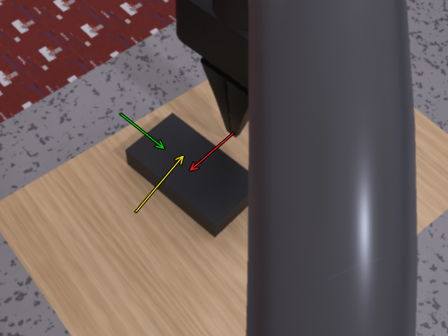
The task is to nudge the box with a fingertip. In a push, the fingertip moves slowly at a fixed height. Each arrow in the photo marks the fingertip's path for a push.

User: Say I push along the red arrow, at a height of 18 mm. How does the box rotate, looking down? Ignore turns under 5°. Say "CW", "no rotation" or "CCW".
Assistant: no rotation
